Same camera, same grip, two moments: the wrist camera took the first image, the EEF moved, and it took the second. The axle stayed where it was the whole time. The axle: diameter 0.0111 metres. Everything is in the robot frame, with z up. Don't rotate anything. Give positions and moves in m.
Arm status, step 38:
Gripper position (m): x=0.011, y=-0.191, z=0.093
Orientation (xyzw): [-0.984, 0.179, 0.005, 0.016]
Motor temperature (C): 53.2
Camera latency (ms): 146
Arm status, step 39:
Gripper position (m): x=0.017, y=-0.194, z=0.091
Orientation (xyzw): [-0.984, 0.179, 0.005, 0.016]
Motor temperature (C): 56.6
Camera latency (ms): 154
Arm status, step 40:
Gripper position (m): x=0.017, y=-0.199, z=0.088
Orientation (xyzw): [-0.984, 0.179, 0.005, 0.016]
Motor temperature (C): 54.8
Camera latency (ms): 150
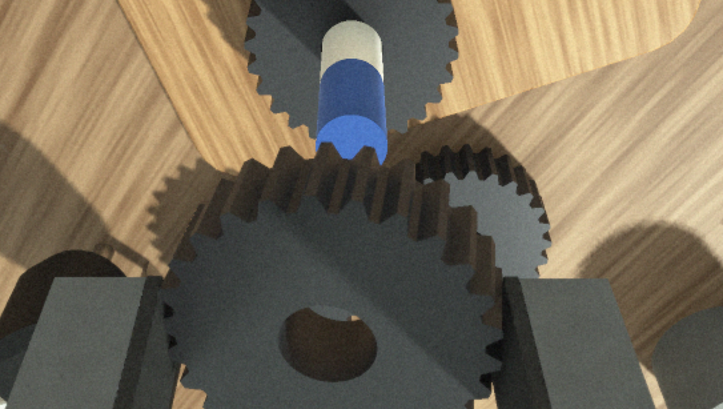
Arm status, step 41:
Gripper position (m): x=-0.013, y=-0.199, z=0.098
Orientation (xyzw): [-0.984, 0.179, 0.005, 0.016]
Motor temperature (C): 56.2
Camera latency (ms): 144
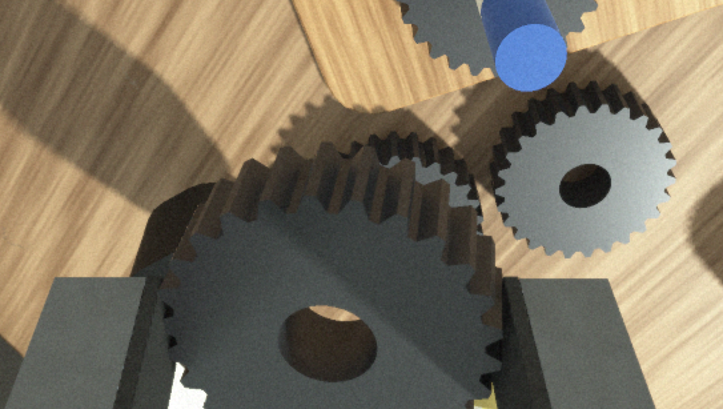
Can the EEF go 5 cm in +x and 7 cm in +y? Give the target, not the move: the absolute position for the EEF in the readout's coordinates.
x=0.037, y=-0.129, z=0.098
